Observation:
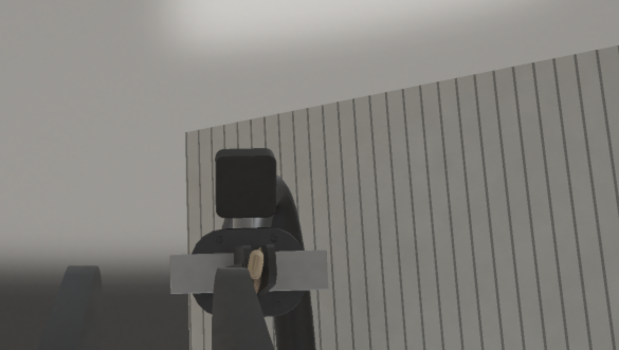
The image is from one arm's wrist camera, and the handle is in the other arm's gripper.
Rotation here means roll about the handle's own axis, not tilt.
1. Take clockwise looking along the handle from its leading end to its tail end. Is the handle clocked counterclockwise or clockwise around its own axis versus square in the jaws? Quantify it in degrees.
clockwise, 12°

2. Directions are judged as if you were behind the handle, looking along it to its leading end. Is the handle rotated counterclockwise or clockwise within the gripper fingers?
counterclockwise

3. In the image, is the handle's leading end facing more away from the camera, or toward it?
toward

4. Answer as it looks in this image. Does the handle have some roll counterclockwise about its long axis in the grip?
no

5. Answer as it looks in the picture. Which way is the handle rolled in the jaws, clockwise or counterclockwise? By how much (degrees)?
clockwise, 12°
